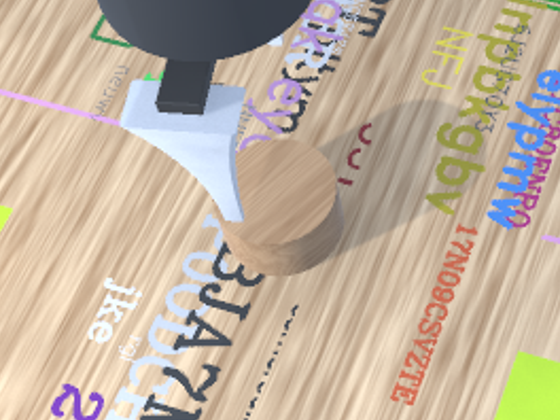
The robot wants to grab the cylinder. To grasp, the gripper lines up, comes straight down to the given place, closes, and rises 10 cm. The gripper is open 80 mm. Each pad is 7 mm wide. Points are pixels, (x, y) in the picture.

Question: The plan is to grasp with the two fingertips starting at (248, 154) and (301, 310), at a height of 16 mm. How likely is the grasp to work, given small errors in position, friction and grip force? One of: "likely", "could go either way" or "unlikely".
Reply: likely
